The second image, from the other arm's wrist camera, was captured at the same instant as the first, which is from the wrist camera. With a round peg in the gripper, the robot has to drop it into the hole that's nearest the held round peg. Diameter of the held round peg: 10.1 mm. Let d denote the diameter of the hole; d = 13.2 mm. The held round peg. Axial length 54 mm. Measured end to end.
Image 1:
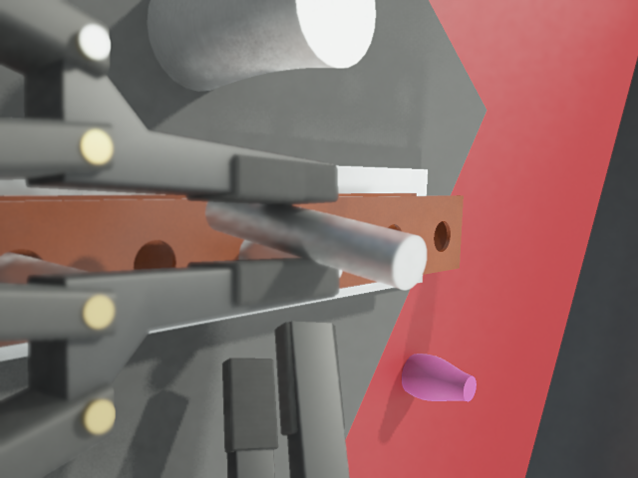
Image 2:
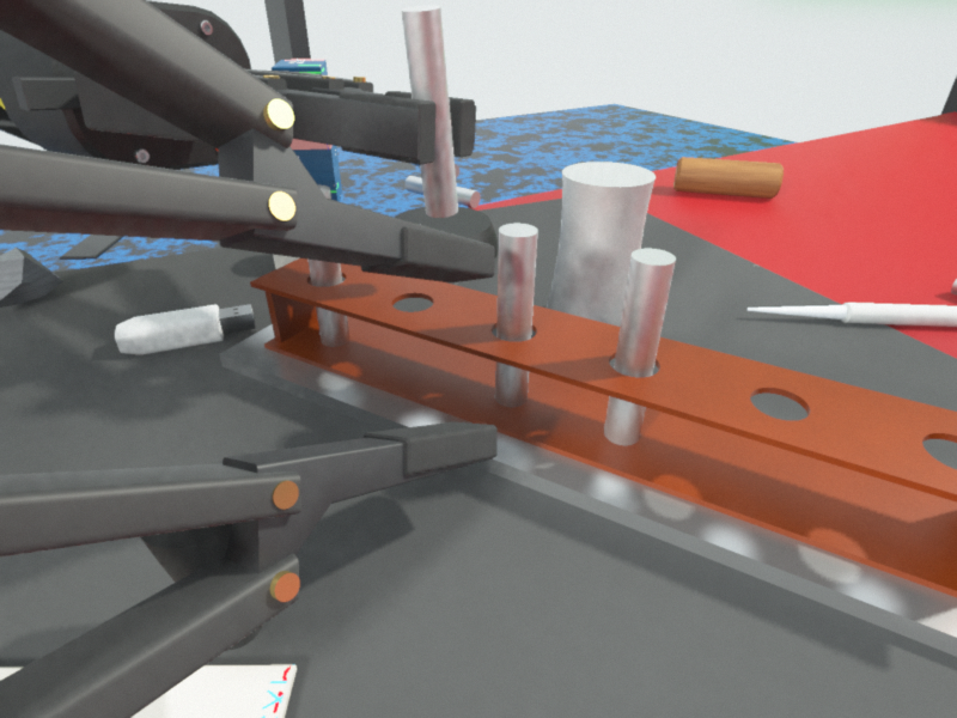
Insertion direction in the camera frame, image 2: [0.00, 0.84, 0.54]
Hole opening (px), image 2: (412, 302)
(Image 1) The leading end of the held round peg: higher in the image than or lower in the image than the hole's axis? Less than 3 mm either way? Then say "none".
Higher
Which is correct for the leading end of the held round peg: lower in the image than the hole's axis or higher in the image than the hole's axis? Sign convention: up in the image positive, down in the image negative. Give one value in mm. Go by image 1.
15.9
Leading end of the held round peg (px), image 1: (222, 210)
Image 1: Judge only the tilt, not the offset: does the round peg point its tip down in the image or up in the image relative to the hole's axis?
Up
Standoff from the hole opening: 24.8 mm
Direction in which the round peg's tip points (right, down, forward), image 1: [-0.73, -0.21, 0.65]
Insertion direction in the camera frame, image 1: [-0.74, -0.09, 0.66]
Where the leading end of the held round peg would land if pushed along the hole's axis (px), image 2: (444, 284)
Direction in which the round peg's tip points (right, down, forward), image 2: [0.06, 0.79, 0.62]
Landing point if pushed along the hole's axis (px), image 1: (161, 204)
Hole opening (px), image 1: (155, 265)
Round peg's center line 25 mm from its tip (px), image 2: (433, 127)
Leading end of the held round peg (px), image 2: (442, 210)
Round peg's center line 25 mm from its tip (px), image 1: (297, 231)
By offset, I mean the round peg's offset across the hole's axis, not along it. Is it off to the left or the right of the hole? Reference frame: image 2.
right
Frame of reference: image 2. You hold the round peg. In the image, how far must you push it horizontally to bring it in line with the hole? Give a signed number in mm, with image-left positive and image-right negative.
+10.3 mm
